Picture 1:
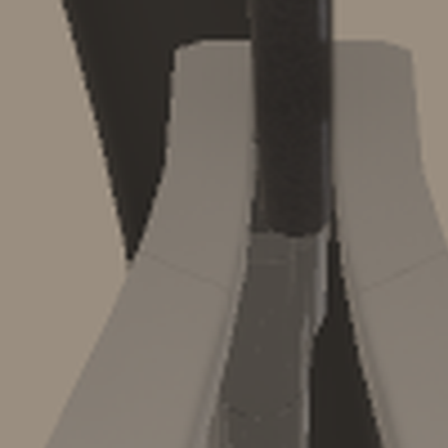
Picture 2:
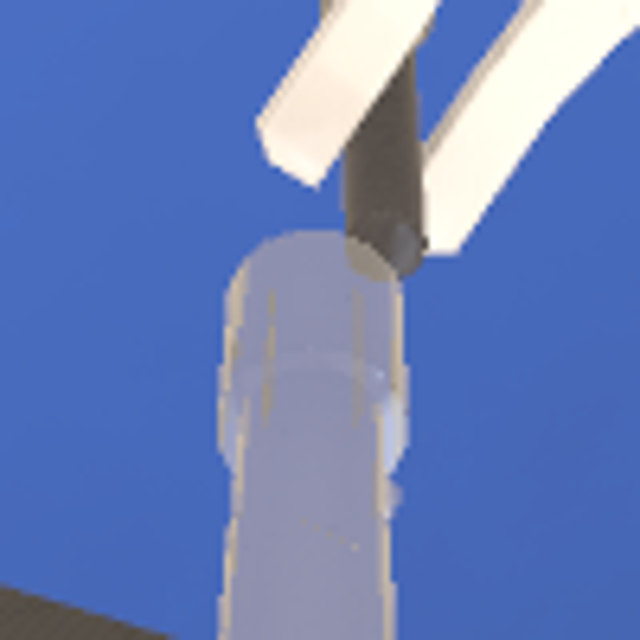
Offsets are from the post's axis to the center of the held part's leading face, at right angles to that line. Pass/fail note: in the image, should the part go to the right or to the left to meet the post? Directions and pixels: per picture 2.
To the right
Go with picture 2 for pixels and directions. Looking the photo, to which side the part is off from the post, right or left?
Left
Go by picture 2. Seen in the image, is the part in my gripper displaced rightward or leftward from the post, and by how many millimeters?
Leftward, 6.4 mm
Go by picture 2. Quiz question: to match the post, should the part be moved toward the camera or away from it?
Toward it
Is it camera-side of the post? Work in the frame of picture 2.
No.
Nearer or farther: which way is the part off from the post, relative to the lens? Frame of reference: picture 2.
Farther
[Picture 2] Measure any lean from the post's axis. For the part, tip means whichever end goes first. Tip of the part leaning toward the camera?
No
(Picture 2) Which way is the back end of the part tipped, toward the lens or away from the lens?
Toward the lens
